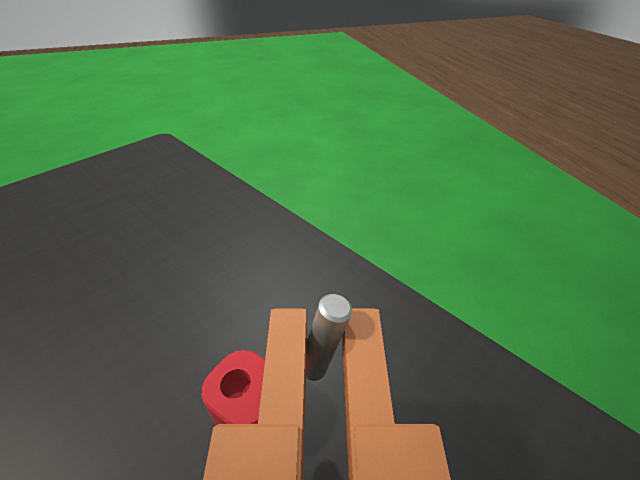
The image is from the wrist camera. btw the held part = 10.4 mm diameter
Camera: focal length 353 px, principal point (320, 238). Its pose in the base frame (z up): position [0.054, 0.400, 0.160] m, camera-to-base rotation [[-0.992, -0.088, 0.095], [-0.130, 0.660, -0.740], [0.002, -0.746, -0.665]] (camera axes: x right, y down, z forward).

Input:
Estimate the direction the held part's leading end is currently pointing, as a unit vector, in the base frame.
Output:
[0.20, 0.01, -0.98]
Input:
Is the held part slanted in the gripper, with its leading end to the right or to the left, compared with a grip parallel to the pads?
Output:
Left
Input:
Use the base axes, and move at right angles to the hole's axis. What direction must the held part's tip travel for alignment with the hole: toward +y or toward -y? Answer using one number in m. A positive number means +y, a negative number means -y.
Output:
0.004
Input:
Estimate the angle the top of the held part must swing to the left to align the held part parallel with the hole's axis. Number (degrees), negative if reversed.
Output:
11
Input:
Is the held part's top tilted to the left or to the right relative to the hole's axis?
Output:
Right
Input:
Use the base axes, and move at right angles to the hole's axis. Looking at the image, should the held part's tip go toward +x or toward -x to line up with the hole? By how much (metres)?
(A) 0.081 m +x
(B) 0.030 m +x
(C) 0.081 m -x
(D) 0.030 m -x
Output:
B
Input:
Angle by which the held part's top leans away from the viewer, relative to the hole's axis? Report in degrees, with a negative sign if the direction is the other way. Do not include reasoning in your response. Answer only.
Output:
-4
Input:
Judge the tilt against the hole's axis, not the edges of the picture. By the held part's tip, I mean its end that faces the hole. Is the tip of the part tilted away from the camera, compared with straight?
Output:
Yes
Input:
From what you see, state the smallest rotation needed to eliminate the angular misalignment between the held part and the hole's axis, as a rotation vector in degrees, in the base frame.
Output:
[-1, 11, 0]
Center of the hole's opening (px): (235, 383)
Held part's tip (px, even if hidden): (312, 368)
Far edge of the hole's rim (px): (234, 369)
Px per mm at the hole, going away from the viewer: 2.4
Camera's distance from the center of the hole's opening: 15.4 cm
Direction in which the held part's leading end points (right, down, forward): [-0.20, 0.72, 0.66]
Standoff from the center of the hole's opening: 0.011 m
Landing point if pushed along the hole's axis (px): (312, 382)
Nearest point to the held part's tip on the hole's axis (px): (230, 369)
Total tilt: 11 degrees
